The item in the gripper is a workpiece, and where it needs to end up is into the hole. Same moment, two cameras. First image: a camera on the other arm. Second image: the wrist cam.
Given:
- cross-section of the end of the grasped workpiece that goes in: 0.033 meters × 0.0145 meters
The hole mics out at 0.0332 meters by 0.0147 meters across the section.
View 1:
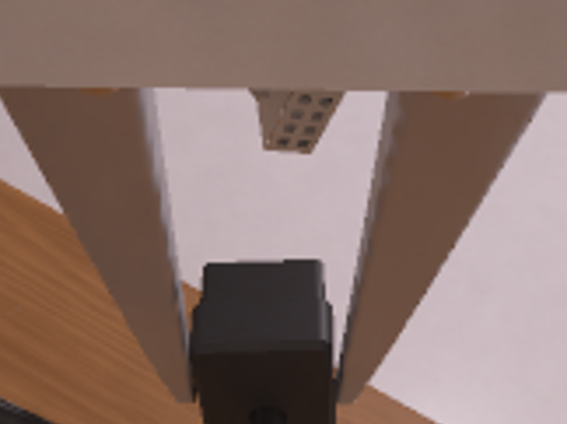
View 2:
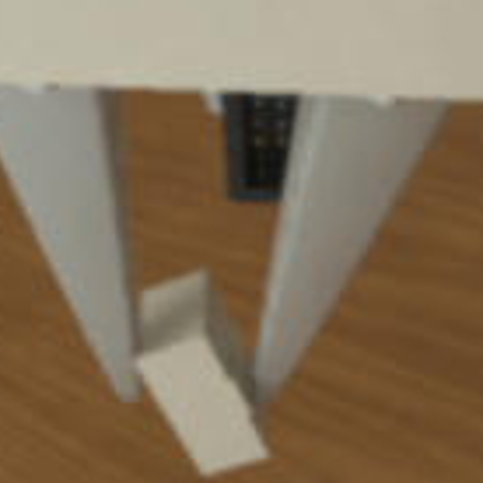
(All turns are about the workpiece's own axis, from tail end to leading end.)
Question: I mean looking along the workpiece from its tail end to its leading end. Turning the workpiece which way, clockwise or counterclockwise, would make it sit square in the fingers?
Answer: clockwise
